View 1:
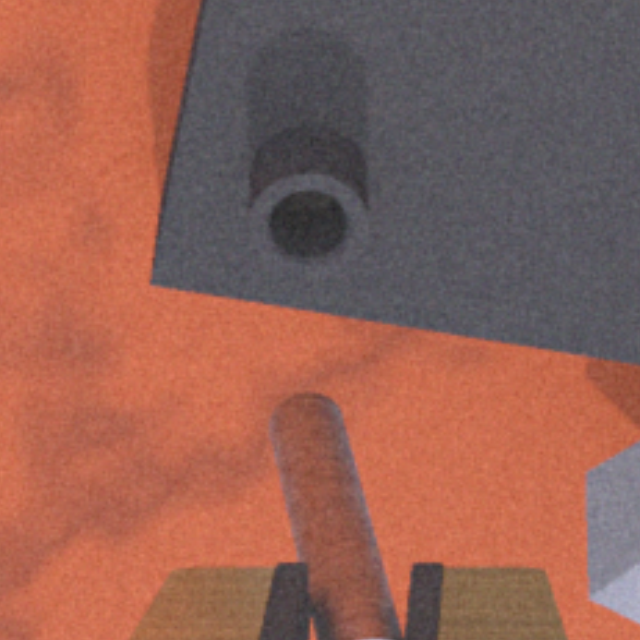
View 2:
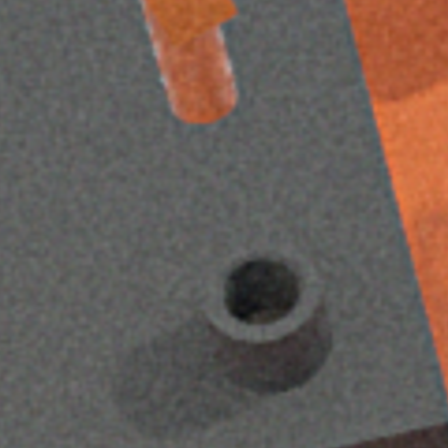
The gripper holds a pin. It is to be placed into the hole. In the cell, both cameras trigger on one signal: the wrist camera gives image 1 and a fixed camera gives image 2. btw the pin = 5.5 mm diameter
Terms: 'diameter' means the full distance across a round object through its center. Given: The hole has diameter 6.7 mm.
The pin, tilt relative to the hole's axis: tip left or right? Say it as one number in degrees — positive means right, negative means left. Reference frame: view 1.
-8
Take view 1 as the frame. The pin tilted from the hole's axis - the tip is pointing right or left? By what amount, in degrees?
8° left
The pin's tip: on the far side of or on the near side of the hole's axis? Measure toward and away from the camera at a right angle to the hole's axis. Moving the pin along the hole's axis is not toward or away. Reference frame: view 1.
near side
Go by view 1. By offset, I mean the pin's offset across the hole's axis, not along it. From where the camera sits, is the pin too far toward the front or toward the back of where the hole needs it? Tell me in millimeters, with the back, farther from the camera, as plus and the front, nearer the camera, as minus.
-1.1 mm
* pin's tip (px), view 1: [305, 423]
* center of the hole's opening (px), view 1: [308, 227]
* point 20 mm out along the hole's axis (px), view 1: [307, 354]
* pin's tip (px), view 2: [203, 97]
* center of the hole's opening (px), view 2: [260, 289]
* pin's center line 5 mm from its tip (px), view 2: [192, 57]
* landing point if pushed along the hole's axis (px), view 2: [248, 295]
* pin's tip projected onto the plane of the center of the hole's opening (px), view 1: [307, 215]
